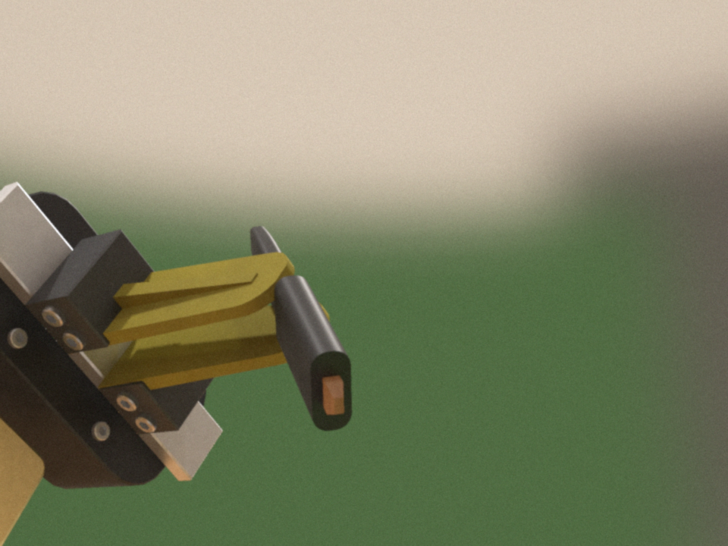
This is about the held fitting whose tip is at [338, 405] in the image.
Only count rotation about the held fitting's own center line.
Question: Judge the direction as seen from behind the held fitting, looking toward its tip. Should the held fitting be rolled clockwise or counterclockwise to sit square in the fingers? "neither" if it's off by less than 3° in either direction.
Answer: Clockwise
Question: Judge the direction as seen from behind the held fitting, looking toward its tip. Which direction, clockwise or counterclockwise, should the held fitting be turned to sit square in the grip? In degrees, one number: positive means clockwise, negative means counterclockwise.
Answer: +30.7
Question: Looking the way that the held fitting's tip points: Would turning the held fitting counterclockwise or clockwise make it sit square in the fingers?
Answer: Clockwise
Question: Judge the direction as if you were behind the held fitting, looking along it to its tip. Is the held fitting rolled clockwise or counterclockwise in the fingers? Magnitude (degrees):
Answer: Counterclockwise, 30.7°
